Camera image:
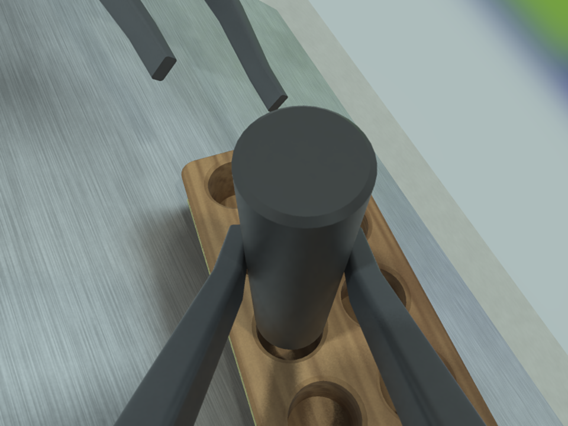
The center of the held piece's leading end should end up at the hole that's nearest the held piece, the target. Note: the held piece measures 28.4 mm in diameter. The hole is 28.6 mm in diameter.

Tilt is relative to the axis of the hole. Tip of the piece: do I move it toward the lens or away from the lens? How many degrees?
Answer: Toward the lens, 4°
